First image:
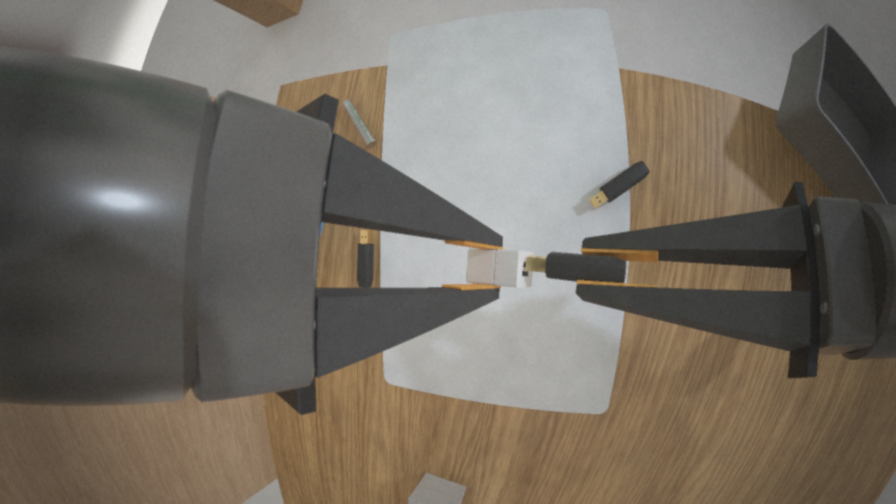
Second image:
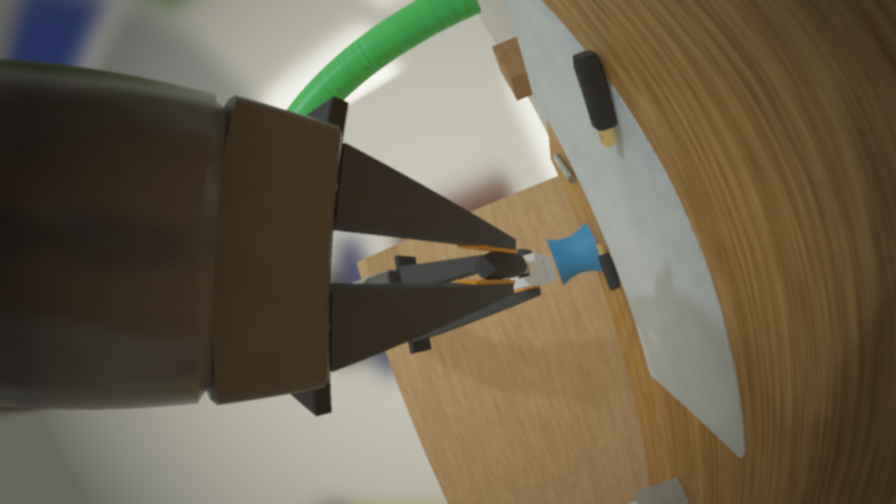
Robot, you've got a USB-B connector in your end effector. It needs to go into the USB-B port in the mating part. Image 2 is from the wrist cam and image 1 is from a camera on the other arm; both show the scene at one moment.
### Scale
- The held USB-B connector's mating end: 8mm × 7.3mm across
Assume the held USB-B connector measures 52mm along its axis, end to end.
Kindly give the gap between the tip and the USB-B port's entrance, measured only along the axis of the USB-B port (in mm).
1

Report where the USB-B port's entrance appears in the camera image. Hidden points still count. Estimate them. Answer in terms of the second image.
x=523, y=271

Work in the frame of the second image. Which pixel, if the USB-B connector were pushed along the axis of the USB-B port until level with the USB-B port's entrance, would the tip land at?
x=523, y=265

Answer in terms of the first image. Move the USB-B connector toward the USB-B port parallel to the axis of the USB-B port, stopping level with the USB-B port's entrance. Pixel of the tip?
x=527, y=262

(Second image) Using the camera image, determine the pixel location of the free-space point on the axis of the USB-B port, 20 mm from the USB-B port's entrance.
x=508, y=271

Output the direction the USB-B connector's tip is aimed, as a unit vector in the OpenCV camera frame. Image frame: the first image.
[-0.82, -0.08, 0.57]

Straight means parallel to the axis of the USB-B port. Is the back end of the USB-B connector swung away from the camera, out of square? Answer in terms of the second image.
No

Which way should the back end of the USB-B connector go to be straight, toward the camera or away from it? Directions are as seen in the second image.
Away from the camera, by 4°.

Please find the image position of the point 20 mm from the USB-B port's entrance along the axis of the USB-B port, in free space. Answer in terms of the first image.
x=560, y=271

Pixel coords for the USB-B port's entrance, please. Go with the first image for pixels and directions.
x=525, y=269

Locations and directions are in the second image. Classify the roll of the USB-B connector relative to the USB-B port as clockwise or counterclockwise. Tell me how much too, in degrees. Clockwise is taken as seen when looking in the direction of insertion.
13° counterclockwise

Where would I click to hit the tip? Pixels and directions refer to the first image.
x=528, y=262

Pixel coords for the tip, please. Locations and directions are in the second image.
x=523, y=265

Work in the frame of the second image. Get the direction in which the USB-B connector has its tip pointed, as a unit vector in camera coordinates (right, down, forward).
[0.57, 0.03, 0.82]

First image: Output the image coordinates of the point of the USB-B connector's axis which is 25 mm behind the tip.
x=572, y=267

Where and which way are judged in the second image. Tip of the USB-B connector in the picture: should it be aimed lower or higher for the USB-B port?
lower

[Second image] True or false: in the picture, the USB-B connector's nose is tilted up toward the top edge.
True

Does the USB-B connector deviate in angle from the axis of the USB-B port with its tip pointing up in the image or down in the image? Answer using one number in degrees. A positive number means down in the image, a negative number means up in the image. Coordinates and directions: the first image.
-3

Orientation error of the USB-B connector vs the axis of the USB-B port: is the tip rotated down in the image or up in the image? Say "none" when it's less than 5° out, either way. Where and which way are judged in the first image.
none

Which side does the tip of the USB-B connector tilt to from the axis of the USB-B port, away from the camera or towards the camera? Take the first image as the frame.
towards
